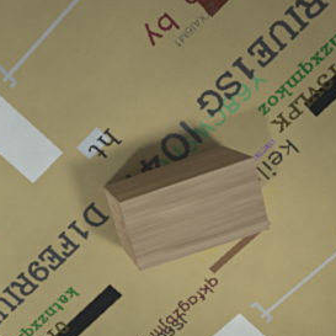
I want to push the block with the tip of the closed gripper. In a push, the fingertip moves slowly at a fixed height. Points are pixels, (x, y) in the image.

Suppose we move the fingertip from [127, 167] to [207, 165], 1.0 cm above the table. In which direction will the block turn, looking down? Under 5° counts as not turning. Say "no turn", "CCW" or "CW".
CW
